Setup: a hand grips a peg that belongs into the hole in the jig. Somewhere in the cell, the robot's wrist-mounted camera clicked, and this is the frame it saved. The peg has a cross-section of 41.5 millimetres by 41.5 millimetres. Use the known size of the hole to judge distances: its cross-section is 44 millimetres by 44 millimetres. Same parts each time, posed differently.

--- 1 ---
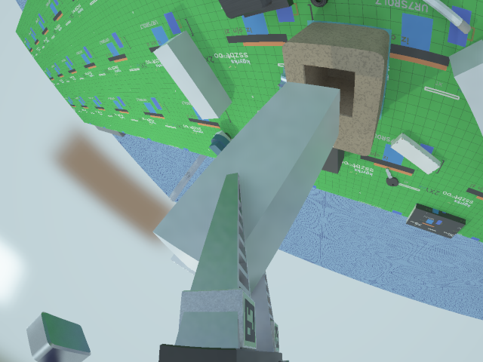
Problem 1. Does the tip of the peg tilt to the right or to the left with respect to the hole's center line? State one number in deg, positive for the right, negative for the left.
1
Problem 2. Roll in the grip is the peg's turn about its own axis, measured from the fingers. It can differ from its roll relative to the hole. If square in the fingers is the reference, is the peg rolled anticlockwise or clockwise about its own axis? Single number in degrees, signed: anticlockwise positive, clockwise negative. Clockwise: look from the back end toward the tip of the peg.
-1
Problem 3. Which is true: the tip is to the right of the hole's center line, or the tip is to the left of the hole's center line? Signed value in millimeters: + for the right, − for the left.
-3.2
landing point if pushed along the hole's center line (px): (325, 90)

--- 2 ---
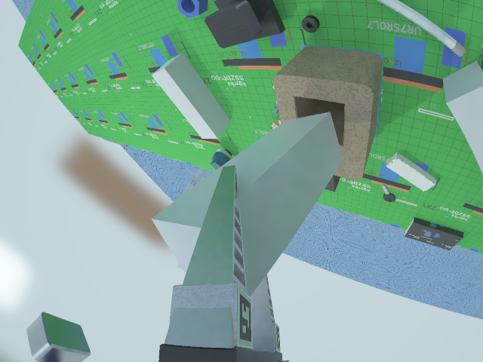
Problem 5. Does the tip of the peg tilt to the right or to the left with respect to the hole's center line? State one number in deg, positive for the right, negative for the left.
8
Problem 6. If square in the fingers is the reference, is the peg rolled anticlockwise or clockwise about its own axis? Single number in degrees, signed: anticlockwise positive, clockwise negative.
21
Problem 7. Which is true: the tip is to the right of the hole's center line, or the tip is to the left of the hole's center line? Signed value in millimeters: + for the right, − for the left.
3.2
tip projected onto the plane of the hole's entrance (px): (321, 126)

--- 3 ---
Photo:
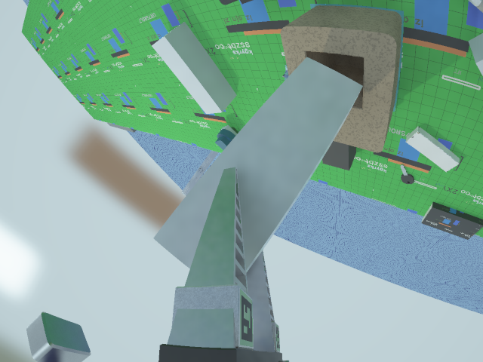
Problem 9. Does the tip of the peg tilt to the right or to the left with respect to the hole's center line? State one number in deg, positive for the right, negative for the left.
2
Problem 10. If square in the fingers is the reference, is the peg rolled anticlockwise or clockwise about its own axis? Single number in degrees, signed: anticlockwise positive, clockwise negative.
-21
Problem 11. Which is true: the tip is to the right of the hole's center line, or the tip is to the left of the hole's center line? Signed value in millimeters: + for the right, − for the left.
-0.4
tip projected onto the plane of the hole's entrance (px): (334, 79)

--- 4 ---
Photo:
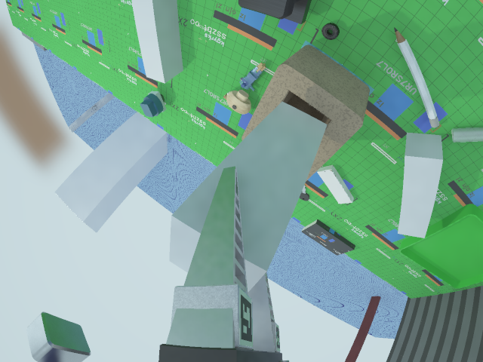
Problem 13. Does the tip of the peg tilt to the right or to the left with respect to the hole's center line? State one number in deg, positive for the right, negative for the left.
0
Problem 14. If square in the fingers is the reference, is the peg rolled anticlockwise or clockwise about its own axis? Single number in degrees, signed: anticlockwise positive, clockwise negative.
-26
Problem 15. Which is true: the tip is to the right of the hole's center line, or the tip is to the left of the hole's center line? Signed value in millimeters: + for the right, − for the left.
2.4
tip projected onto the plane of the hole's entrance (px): (300, 123)

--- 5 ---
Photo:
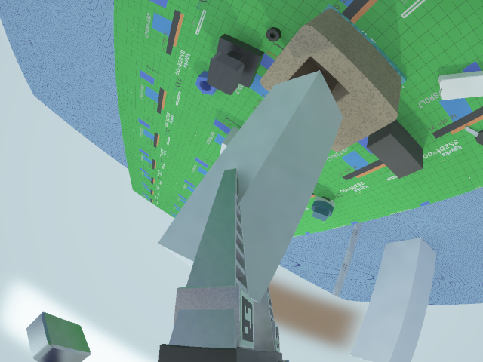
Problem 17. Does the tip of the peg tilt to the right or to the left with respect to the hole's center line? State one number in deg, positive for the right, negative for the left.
-3
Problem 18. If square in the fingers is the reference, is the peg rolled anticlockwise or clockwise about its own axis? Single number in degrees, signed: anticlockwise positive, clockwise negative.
22
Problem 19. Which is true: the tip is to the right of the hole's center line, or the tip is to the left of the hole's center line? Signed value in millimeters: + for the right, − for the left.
1.7
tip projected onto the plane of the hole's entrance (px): (320, 82)

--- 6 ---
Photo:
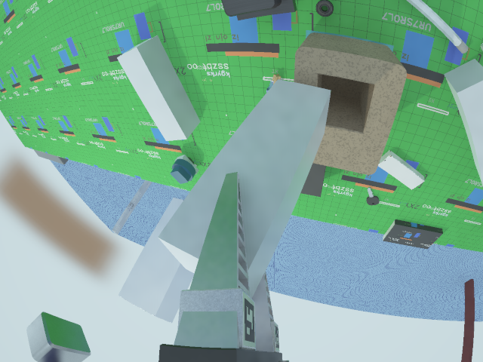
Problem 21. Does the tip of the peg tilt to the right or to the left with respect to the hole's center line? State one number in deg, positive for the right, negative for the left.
6
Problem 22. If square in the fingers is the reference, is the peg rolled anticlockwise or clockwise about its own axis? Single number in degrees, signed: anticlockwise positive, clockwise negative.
-9
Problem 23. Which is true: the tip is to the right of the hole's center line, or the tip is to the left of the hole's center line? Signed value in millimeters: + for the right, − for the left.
-31.1
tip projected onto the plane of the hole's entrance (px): (303, 103)

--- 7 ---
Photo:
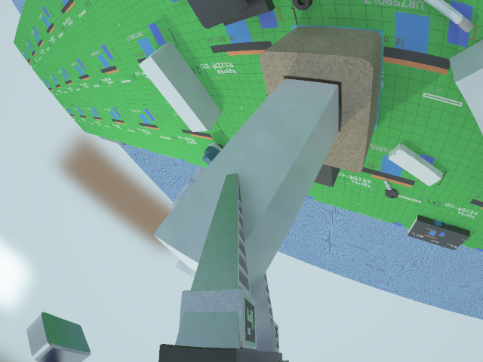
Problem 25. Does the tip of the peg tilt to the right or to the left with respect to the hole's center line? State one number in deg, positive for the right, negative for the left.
0
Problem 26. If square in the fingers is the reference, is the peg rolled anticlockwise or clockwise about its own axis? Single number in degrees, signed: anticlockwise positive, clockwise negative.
0
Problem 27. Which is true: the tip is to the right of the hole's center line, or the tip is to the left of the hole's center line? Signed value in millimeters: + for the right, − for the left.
0.0
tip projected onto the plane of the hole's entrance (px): (313, 103)

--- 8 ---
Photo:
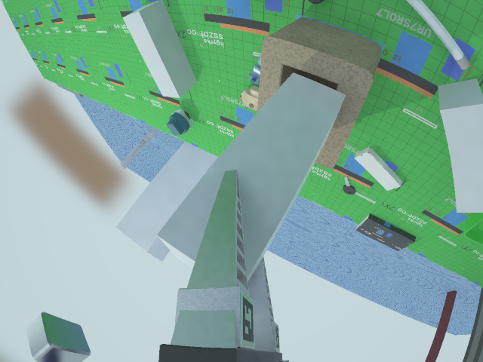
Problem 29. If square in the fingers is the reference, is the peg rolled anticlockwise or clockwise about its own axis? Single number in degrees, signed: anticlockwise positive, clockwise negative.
-19
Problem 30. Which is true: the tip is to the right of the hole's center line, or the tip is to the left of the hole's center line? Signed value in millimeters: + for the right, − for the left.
8.4
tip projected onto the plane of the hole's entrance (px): (314, 101)
